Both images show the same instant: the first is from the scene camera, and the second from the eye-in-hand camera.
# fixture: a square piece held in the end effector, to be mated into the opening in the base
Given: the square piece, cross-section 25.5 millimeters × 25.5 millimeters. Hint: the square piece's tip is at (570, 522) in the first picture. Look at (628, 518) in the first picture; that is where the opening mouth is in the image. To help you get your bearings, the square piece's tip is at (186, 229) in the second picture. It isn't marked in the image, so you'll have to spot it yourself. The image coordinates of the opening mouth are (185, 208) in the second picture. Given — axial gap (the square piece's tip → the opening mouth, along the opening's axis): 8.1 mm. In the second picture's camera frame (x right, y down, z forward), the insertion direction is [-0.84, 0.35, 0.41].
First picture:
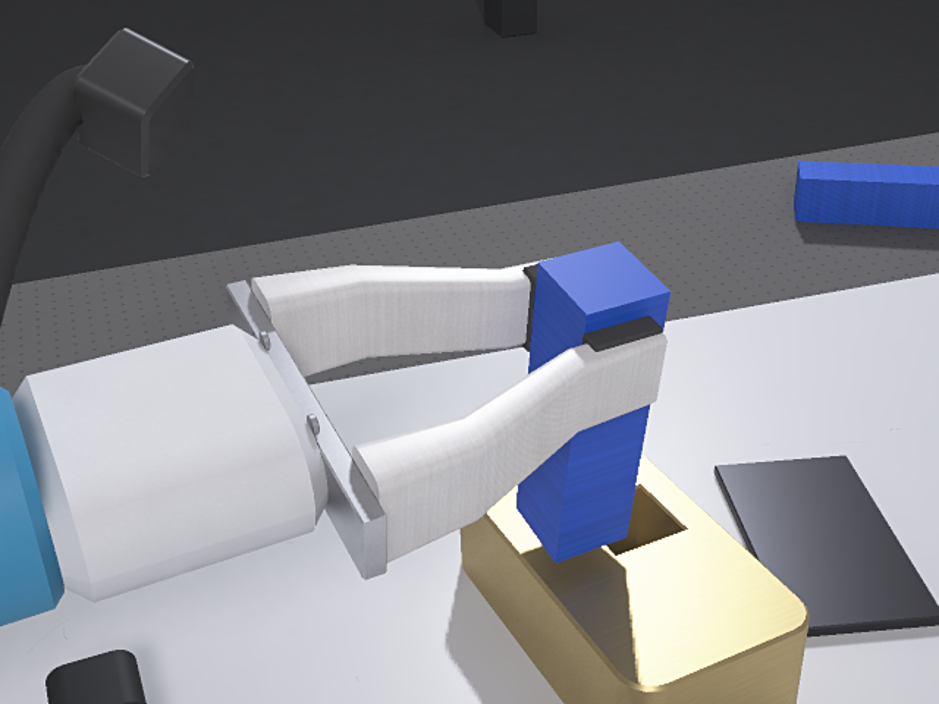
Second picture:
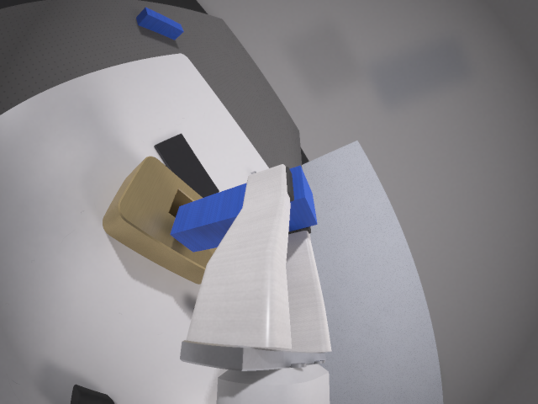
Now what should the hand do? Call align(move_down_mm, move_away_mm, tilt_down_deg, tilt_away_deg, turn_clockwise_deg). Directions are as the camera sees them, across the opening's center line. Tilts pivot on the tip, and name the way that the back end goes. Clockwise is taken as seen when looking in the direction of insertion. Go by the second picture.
align(-14.6, 17.5, -7, -5, 0)
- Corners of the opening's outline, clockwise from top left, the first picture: (573, 508), (640, 485), (685, 528), (616, 553)
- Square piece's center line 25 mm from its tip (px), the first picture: (578, 464)
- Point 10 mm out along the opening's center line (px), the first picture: (629, 493)
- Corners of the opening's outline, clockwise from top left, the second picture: (178, 188), (199, 205), (193, 229), (169, 212)
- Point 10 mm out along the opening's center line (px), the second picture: (193, 204)
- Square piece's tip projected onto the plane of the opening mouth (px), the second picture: (179, 232)
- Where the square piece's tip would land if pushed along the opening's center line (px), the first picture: (570, 542)
